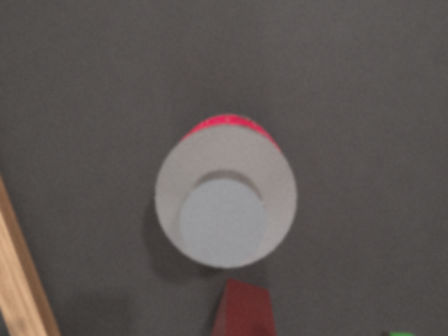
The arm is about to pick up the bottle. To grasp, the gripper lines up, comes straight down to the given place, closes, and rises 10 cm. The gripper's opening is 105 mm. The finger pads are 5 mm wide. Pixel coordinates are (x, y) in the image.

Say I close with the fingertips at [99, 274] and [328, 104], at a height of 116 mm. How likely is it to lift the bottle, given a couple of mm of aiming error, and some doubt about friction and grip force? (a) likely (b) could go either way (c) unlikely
b
